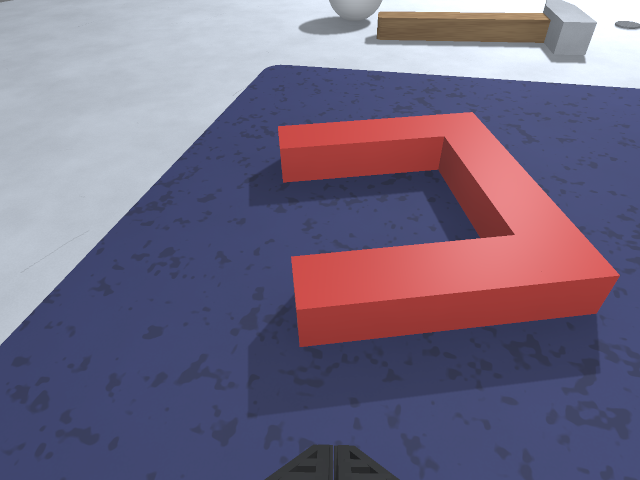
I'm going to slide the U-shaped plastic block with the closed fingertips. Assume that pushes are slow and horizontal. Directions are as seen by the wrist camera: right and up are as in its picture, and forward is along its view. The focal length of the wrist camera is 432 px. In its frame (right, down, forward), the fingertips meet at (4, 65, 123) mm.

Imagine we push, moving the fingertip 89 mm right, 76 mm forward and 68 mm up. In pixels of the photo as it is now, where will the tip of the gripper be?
(521, 234)

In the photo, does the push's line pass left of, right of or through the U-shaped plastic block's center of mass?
Right of it

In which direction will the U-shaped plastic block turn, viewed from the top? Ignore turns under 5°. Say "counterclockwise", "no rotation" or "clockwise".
counterclockwise

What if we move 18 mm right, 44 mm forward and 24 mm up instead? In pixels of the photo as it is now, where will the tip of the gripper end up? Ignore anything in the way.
(376, 346)
